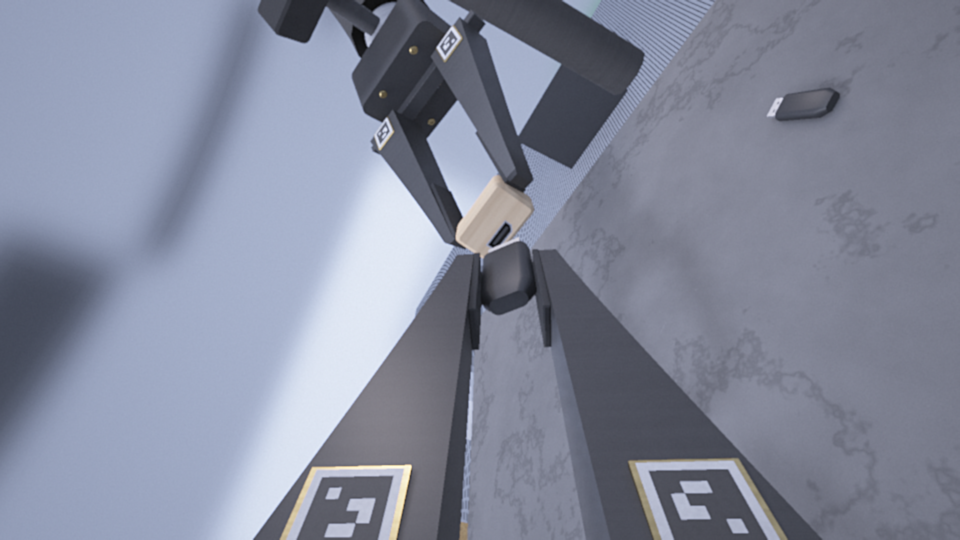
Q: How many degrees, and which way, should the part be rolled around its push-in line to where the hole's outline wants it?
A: 29° counterclockwise.

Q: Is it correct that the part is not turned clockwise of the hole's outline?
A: No

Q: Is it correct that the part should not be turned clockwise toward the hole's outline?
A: Yes

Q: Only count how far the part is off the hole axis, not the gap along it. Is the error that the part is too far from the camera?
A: No

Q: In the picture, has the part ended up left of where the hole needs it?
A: No

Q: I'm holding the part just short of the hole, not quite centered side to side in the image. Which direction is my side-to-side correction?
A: Leftward.

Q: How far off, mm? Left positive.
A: -2 mm
